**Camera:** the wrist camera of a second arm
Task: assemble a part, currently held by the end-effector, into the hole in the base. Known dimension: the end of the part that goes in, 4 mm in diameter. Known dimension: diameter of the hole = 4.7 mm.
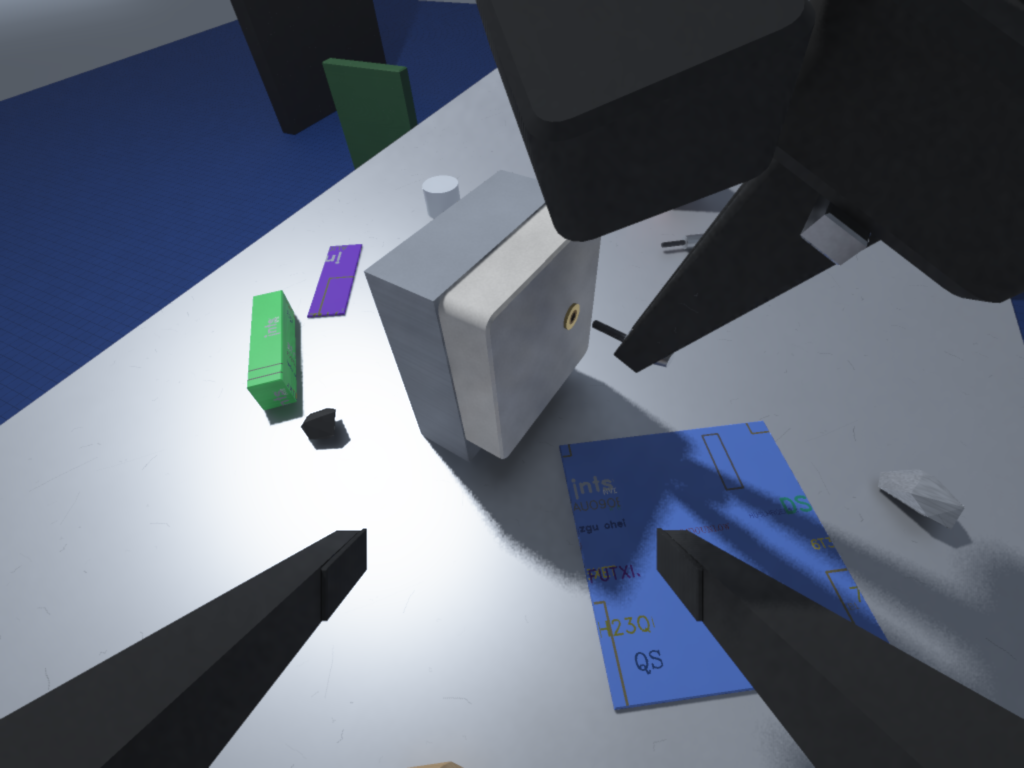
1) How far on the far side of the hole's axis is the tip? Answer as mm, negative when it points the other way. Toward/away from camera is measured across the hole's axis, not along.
0.3
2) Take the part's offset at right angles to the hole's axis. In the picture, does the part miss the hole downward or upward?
It misses upward in the picture.
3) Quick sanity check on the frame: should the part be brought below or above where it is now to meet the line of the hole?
Below
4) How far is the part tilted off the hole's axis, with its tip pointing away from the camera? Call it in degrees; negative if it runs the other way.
5
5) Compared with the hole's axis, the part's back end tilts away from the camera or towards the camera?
towards
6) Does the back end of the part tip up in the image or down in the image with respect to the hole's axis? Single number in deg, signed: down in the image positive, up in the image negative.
4
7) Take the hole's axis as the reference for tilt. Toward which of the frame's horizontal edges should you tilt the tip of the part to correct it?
Toward the bottom edge
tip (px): (593, 323)
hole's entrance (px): (573, 317)
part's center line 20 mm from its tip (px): (631, 341)
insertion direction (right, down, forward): [-0.83, -0.40, 0.38]
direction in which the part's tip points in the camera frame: [-0.76, -0.47, 0.45]
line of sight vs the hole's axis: 71 degrees
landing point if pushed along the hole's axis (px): (573, 315)
